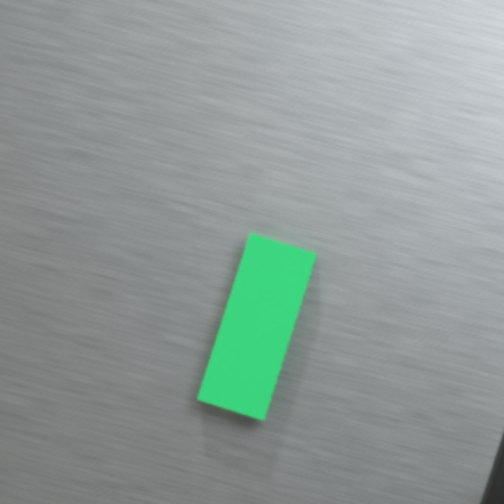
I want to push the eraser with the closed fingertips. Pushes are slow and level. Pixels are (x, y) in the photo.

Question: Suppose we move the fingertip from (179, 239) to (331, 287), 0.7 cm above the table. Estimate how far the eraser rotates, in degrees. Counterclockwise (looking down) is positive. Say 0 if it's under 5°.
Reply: -64
